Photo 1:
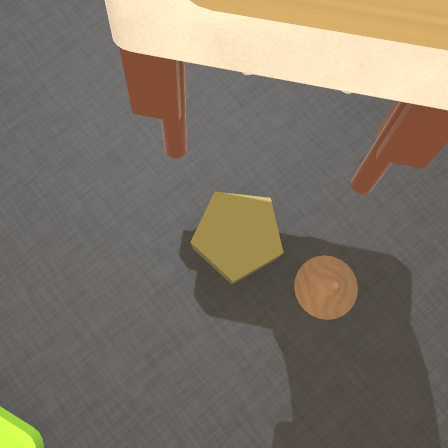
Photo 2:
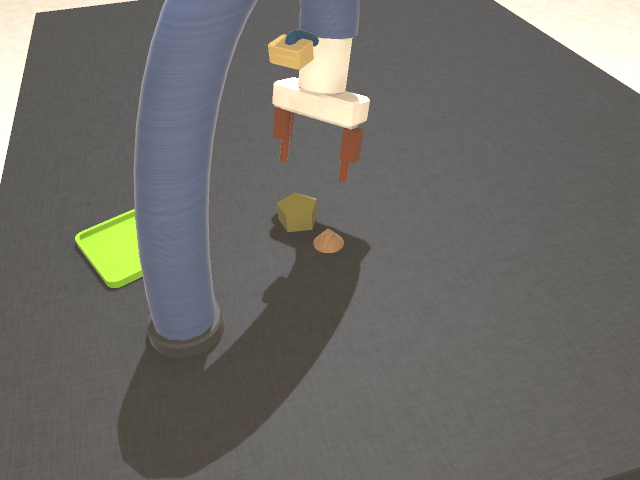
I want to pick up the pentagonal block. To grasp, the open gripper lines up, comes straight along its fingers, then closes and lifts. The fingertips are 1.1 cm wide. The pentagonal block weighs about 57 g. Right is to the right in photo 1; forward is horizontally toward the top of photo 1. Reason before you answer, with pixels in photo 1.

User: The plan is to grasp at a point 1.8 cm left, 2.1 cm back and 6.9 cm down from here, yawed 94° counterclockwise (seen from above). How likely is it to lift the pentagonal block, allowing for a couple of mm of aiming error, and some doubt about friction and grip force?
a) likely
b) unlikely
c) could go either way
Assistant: Open fingertips: [222, 296] and [237, 170]
Their height above the table: 0.4 cm
Way in: clear.
The fingers overlap it by 2.7 cm from their tips.
Width at the pads: 5.0 cm
Once gripped, the pads press on it about 20° from head-on.
Weight: about 57 g
Center of mass: [237, 236]
The pads can hold that.
Answer: a
